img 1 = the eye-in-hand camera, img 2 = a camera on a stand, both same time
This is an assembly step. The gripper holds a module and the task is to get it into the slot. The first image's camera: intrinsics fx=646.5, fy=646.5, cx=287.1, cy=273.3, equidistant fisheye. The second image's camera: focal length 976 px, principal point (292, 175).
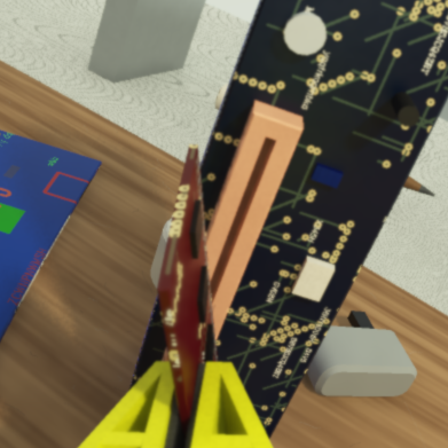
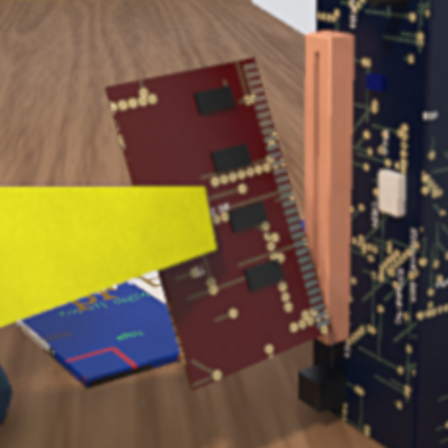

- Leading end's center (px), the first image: (207, 293)
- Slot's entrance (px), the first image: (216, 280)
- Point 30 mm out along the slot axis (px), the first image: (199, 374)
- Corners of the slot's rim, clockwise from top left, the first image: (264, 140), (275, 143), (180, 387), (171, 385)
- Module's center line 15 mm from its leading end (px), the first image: (201, 344)
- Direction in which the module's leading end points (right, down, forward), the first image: [-0.02, -0.62, 0.79]
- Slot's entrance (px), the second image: (315, 193)
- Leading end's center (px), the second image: (292, 194)
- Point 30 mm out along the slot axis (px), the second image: (210, 214)
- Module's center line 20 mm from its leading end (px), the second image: (224, 215)
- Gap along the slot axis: 6 mm
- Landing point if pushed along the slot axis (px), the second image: (312, 190)
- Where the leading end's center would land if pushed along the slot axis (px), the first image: (210, 277)

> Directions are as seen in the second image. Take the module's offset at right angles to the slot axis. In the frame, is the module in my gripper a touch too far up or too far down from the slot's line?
up

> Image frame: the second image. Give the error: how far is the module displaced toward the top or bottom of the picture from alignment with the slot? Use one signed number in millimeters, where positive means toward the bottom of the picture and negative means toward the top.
-1 mm

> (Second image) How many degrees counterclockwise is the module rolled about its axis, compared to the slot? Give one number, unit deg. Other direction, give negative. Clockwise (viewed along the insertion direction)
20.8

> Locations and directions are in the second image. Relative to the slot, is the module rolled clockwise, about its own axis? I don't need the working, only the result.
No

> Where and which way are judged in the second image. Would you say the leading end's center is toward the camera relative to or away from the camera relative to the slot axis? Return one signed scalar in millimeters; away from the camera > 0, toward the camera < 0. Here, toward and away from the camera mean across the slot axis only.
1

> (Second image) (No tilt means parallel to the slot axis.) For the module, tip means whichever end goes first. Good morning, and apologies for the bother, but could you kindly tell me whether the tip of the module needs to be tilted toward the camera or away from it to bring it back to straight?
Toward

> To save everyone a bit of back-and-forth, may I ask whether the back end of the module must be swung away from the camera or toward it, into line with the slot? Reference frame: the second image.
Away

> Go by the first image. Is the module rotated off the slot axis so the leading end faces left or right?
Left

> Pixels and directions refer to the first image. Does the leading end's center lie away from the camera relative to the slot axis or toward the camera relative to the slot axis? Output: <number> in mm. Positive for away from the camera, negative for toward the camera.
-1

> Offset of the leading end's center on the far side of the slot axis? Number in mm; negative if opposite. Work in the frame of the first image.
-1
